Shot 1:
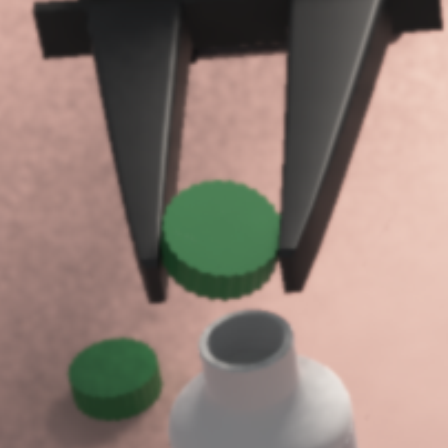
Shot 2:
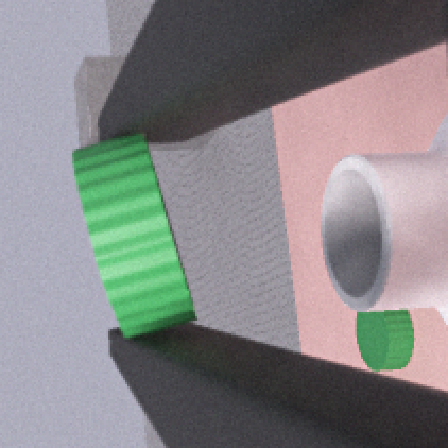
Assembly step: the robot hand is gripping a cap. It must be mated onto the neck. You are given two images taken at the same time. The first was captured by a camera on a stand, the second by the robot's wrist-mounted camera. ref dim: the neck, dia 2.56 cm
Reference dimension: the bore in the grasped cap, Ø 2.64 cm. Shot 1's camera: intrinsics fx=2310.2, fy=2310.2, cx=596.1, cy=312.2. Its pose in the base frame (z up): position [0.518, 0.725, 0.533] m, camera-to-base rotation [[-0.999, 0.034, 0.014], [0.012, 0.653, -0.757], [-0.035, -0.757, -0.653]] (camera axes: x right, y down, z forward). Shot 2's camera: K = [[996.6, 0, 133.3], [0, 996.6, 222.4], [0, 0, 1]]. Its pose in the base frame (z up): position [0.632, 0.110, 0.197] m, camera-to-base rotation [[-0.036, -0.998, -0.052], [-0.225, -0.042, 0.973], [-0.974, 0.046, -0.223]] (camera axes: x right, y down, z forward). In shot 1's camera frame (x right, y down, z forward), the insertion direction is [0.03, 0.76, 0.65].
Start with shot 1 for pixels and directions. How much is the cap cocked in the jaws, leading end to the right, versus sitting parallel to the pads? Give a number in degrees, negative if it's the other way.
-13

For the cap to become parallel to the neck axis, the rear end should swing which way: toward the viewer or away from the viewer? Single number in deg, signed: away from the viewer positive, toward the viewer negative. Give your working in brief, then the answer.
Leading end at (219,252)
10 mm back along its center line: (222,229)
If it were straight, that would be at (213,222)
The difference has a component of 7.1 px toward the viewer
At about 2.39 px/mm, that's 7.1 / 2.39 = 3.0 mm
Its rear end leans asin(3.0 / 10) = 17° that way, so its leading end points away from the viewer
Answer: 17

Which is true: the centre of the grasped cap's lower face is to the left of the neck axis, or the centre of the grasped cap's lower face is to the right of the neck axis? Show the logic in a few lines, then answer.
Leading end at (219,252), neck at (245,339)
Gap along the axis ≈ 30.3 mm
Pushed straight on, it lands at (235,339)
Its miss has a component of 10.4 px to the left
Scale that way ≈ 3.77 px/mm
Offset = 10.4 / 3.77 = 2.8 mm
Answer: left

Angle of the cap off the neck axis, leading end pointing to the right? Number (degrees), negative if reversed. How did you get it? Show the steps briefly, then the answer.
Leading end at (219,252)
10 mm back along its center line: (222,229)
If it were straight, that would be at (213,222)
The difference has a component of 7.3 px to the right
At about 3.95 px/mm, that's 7.3 / 3.95 = 1.8 mm
Its rear end leans asin(1.8 / 10) = 10° that way, so its leading end points to the left
Answer: -10

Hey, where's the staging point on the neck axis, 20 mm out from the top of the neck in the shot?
(235,282)

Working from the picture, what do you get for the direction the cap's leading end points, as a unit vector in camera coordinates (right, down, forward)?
[-0.21, 0.55, 0.80]

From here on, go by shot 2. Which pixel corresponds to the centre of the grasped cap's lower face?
(169,224)

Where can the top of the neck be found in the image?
(351,233)

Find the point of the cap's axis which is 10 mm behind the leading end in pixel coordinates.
(108,242)

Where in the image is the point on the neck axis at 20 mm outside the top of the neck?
(234,239)

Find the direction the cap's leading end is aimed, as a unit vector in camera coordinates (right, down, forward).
[0.96, -0.28, -0.05]

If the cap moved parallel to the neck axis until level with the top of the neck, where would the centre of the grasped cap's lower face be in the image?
(350,216)

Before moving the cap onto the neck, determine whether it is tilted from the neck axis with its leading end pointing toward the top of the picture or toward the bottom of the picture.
up

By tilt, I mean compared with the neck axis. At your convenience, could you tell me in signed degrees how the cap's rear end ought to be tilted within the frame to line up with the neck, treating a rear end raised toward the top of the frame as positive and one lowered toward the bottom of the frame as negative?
+13°
